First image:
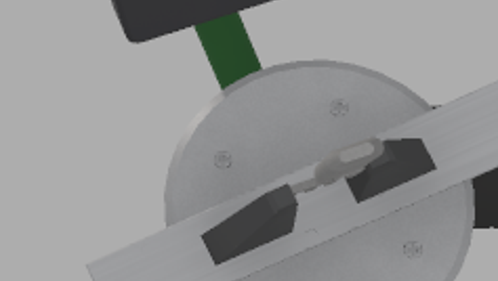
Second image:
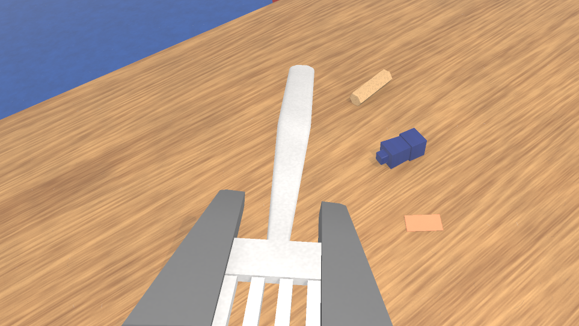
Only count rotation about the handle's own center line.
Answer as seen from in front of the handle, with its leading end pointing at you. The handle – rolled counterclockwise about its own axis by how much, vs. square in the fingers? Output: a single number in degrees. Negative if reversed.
-5
